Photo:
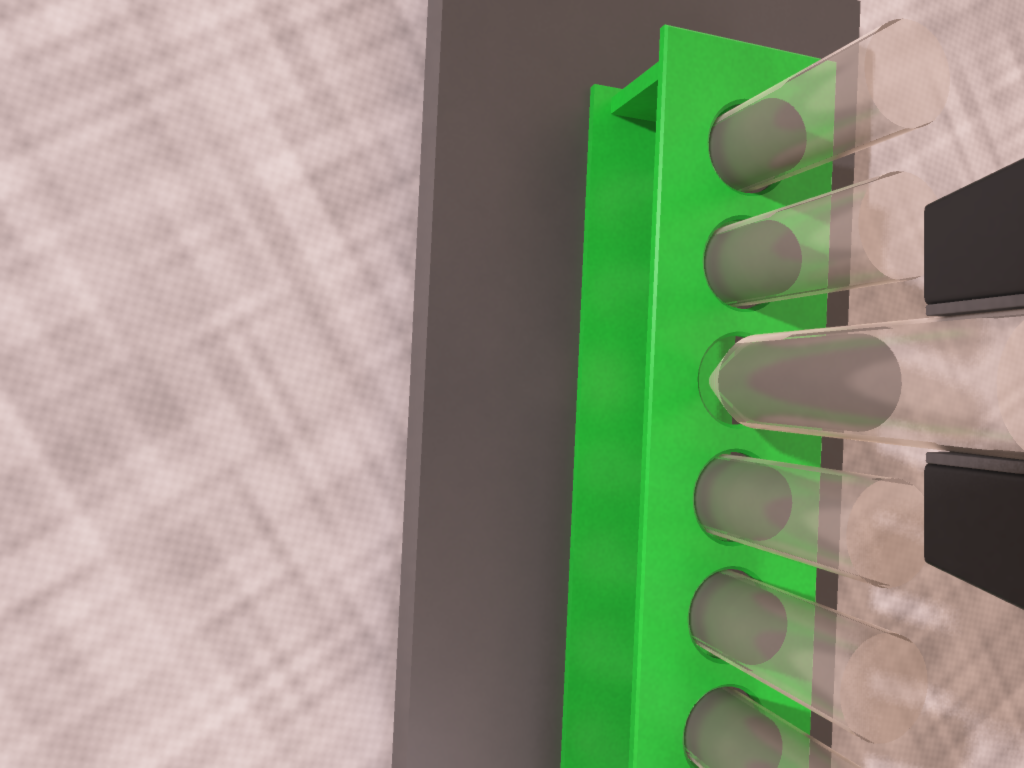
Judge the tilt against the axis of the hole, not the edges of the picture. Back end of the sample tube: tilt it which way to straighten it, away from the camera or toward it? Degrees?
Away from the camera, 5°
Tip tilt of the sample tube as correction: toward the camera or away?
As correction, the tip should be tilted 5° toward the camera.
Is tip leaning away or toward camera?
away
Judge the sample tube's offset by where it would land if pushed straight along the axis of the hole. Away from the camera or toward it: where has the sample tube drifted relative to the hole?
Toward it
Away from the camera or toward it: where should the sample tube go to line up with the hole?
Away from it
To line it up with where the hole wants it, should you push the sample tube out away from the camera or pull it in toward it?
Push out
